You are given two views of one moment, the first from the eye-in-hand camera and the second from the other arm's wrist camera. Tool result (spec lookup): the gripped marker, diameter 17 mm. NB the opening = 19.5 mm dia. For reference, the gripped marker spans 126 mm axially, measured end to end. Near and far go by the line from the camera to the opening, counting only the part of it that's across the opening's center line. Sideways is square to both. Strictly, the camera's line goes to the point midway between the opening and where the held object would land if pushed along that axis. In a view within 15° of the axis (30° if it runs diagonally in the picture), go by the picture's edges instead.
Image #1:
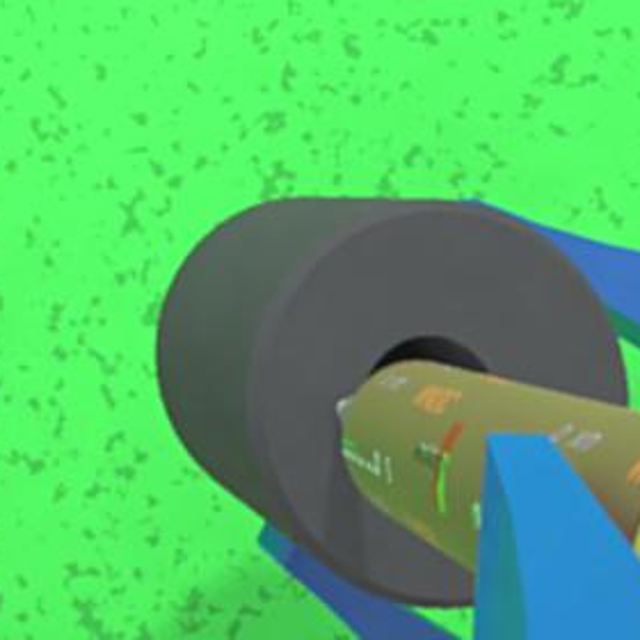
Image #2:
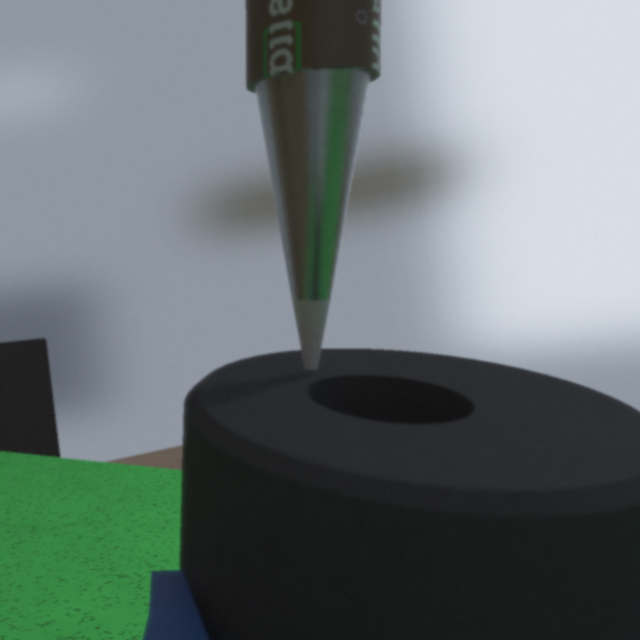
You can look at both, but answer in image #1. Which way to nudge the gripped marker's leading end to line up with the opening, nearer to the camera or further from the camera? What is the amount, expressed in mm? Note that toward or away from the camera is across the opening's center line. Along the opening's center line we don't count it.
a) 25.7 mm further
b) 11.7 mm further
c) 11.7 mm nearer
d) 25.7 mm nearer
b
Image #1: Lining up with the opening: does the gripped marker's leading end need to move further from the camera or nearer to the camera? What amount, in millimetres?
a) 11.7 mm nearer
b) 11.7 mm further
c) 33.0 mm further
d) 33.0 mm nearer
b
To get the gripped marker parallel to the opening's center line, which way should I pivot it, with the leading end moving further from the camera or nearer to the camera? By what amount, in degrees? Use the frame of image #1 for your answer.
Nearer, 8°
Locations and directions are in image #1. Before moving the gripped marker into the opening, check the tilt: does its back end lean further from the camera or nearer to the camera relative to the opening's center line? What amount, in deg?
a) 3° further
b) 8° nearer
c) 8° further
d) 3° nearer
b
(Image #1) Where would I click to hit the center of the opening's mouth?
(430, 408)
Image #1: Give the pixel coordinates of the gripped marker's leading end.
(343, 408)
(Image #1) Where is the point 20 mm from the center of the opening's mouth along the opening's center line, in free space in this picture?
(496, 432)
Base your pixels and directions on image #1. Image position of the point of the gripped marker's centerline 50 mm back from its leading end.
(451, 455)
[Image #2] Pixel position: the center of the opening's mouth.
(387, 397)
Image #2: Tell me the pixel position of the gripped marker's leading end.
(311, 368)
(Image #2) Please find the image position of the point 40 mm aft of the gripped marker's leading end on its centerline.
(311, 70)
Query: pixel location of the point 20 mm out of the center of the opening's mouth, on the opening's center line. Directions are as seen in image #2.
(402, 236)
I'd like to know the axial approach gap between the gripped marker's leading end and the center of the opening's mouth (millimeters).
0.7 mm
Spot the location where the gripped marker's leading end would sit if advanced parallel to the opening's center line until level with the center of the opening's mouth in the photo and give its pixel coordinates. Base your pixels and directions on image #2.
(310, 373)
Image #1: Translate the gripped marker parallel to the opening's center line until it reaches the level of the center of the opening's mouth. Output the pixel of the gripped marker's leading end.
(341, 407)
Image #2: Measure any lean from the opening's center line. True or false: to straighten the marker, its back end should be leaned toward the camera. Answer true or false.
true
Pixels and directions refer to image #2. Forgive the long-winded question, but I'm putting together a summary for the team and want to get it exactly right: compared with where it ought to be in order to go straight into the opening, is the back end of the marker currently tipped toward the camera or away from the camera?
Away
